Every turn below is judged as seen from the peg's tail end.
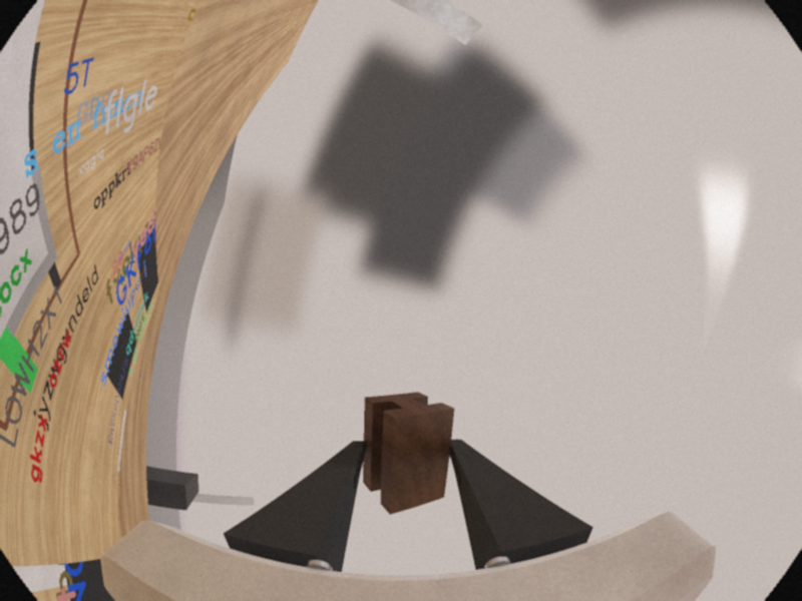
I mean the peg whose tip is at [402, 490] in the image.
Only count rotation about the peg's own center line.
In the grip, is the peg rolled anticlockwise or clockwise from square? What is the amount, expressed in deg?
Anticlockwise, 30 deg
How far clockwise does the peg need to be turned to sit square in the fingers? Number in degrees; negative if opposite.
+30
